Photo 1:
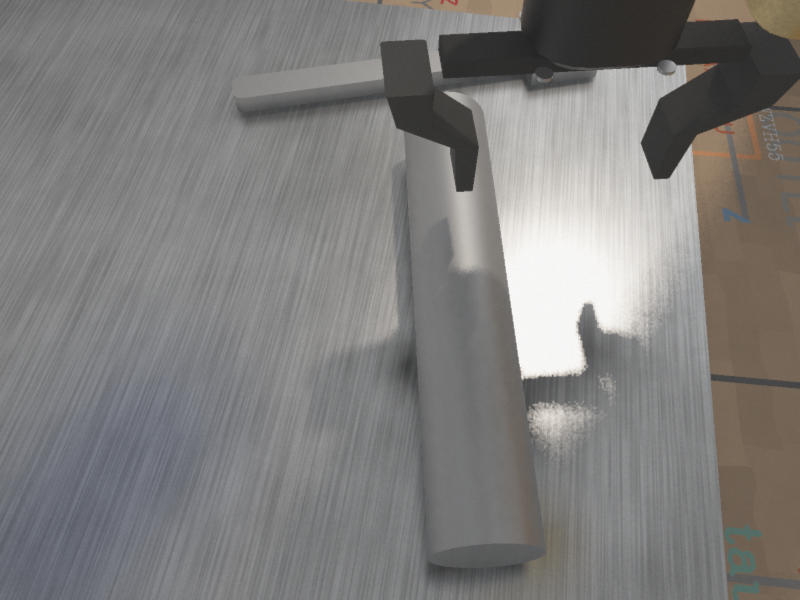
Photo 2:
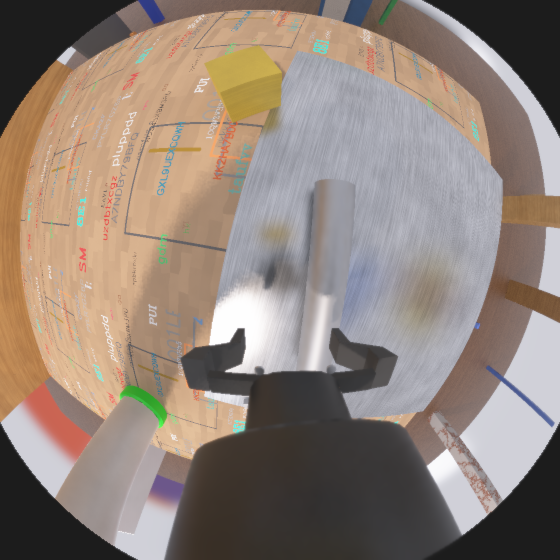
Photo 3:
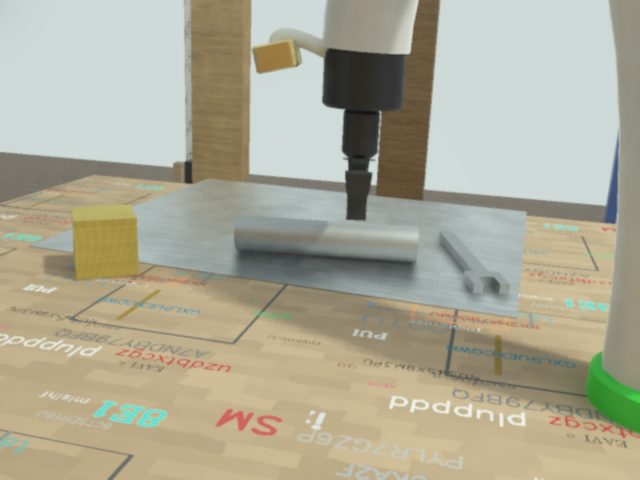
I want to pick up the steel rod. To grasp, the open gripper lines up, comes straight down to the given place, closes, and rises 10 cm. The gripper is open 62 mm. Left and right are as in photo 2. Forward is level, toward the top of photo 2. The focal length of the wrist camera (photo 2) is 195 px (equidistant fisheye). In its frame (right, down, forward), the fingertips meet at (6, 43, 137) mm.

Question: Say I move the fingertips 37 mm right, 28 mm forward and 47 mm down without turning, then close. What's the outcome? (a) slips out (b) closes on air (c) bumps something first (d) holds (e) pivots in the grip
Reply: d

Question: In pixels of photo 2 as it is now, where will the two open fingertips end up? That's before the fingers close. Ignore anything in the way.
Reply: (292, 285) and (356, 285)
